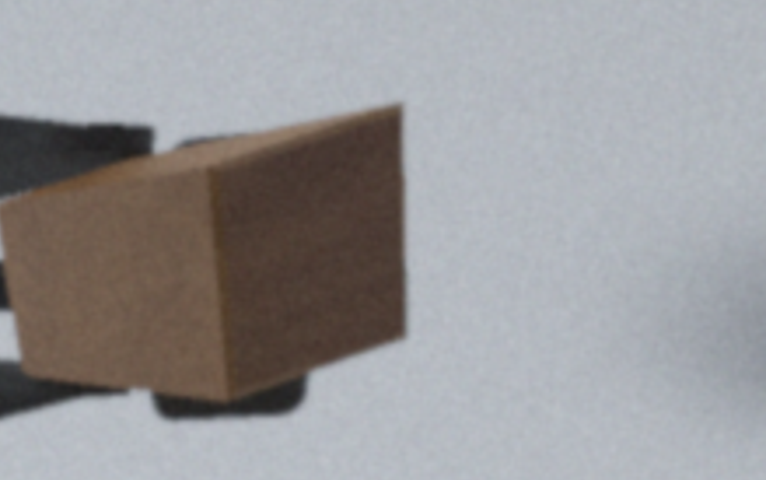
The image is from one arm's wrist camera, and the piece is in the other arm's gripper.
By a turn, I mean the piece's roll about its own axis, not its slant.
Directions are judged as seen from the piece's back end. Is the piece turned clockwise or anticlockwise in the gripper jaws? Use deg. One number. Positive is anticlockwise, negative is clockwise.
-15.6

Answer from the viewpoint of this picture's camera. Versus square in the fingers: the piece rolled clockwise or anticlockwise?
anticlockwise

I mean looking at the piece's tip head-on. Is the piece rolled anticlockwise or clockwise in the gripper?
anticlockwise
